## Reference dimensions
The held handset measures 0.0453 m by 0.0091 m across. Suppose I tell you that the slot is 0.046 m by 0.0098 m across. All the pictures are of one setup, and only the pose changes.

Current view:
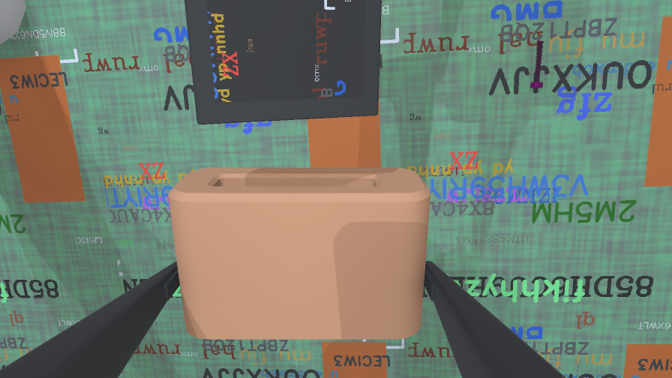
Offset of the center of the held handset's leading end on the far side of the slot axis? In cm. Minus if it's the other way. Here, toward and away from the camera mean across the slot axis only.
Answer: -0.81
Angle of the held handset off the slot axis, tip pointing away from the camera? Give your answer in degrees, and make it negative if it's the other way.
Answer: 0
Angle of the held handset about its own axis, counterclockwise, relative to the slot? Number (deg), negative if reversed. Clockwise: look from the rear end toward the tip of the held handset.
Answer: 16
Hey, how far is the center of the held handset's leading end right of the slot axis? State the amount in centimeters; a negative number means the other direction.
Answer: -0.09
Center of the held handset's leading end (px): [289, 116]
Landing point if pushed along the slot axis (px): [292, 189]
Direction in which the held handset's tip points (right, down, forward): [0.00, 0.94, 0.33]

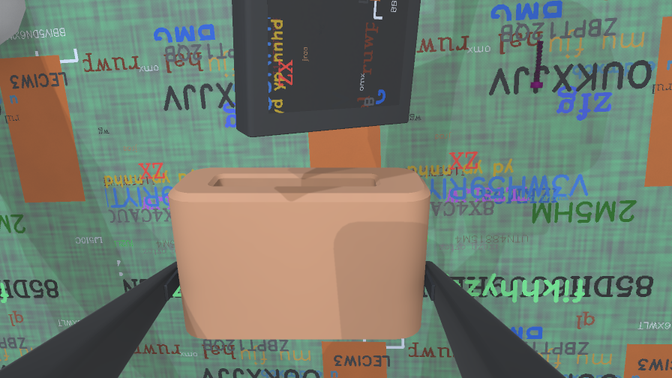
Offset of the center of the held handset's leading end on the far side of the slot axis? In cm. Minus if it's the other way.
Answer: -1.21
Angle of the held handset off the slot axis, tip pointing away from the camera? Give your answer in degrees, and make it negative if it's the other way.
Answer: 1
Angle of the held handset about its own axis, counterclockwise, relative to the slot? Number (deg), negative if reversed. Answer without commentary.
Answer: 32
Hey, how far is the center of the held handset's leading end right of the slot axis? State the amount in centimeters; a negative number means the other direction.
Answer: 0.91
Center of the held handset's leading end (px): [328, 125]
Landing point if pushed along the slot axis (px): [329, 193]
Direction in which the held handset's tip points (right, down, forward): [-0.04, 0.94, 0.35]

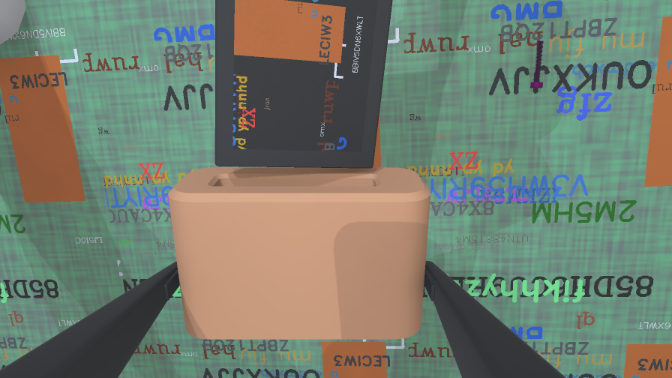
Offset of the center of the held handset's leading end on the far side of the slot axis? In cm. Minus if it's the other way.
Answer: 0.34
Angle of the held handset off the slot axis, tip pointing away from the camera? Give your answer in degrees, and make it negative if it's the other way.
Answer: 0
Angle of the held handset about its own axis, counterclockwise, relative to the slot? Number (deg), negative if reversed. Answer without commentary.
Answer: 14
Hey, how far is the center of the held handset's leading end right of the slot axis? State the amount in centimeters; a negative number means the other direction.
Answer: 0.03
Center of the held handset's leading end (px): [295, 163]
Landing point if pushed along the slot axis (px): [296, 176]
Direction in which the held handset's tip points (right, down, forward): [-0.09, 0.95, 0.31]

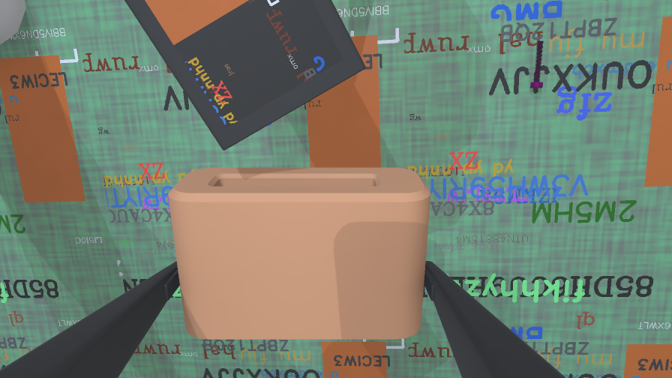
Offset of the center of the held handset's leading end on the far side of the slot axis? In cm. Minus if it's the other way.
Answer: 0.40
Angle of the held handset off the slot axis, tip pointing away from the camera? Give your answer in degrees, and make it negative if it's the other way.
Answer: -3
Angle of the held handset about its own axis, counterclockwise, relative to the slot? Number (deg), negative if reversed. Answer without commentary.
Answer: 7
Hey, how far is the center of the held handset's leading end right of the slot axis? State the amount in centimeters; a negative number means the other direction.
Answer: 0.02
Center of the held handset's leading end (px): [294, 108]
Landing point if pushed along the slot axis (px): [296, 175]
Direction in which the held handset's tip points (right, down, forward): [0.49, 0.83, 0.29]

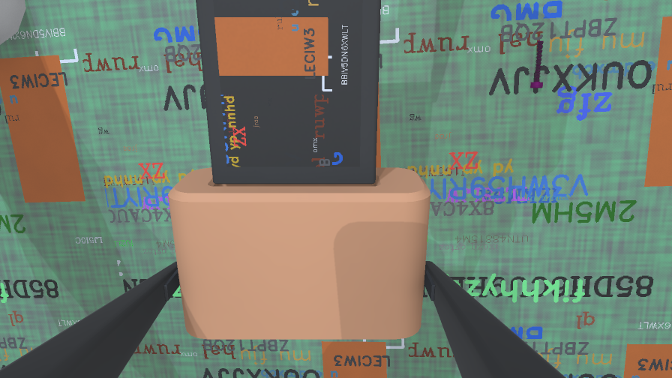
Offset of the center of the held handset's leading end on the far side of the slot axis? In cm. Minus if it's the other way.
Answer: 0.00
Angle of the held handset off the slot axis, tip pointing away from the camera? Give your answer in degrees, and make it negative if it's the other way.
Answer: 0
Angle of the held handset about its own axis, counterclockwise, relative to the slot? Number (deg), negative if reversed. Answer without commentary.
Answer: 0
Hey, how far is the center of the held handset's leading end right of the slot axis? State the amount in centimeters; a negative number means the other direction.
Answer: 0.00
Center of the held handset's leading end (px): [295, 179]
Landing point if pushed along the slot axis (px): [295, 179]
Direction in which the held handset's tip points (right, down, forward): [0.00, 0.94, 0.33]

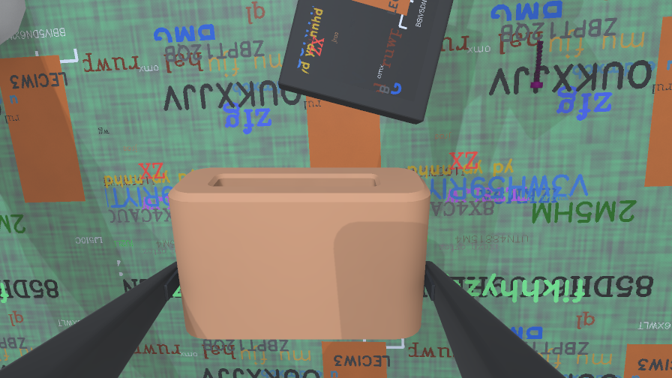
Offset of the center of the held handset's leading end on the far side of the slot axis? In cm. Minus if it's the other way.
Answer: 1.62
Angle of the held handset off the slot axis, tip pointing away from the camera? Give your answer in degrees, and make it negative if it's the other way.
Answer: -18
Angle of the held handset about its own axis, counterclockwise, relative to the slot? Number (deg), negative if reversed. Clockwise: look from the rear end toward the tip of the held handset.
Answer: 3
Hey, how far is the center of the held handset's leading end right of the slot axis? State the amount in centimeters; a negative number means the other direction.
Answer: 1.65
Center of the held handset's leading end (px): [350, 105]
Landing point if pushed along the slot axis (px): [349, 163]
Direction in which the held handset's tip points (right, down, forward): [-0.24, 0.97, 0.01]

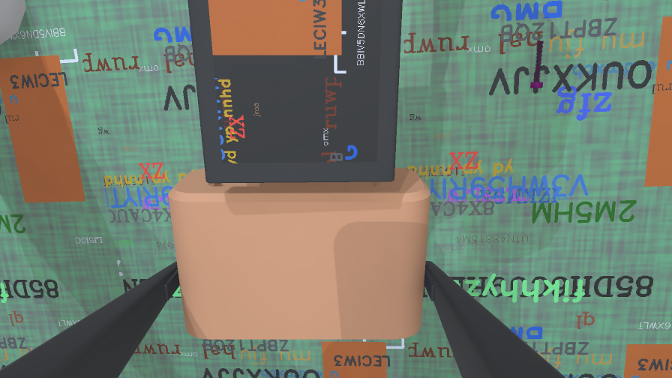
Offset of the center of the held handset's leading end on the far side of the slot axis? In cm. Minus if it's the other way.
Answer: -1.63
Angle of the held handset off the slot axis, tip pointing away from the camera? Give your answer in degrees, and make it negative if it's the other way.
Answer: 0
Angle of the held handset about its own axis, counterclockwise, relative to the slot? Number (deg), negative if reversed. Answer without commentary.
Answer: 2
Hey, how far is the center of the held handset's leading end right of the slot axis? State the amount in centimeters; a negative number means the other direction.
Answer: 0.16
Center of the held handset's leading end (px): [301, 177]
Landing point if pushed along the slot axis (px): [302, 199]
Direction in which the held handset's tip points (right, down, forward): [0.00, 0.94, 0.33]

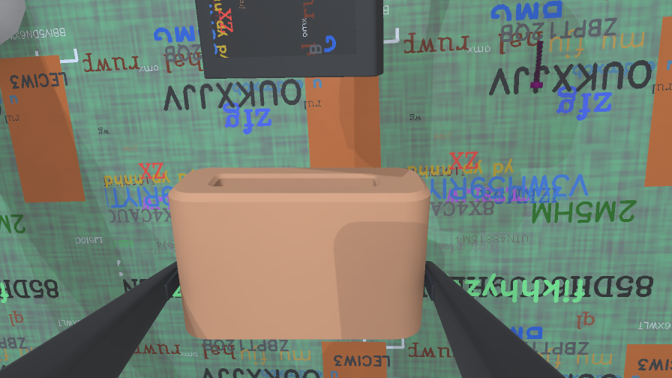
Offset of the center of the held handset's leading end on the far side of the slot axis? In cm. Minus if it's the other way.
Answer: -0.74
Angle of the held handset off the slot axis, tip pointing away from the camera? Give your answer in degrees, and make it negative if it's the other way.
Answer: -1
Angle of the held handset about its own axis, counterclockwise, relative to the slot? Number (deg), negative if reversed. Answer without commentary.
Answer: -18
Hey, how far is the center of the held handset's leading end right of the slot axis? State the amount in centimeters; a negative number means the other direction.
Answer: -0.02
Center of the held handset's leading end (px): [291, 76]
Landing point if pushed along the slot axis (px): [294, 188]
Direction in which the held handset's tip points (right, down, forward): [0.04, 0.95, 0.31]
